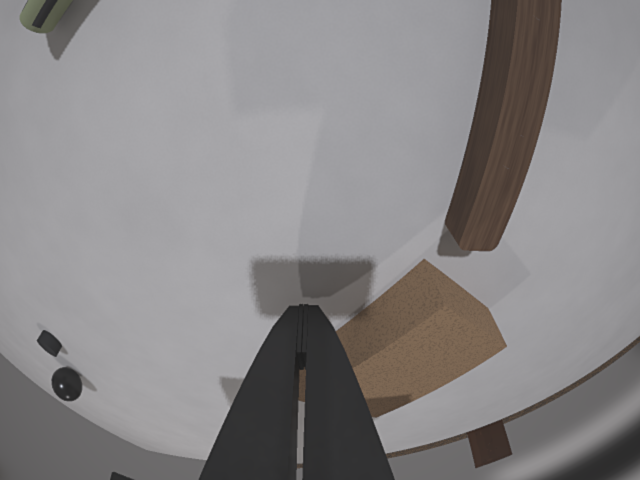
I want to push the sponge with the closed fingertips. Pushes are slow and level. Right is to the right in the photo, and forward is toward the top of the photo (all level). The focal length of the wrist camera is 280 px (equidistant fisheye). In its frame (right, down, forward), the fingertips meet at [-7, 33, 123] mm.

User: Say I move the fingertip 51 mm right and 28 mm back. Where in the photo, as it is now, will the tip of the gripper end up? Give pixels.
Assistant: [401, 343]

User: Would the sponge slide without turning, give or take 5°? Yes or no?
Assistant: No

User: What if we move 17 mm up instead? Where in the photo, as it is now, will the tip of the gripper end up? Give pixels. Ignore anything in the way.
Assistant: [303, 345]
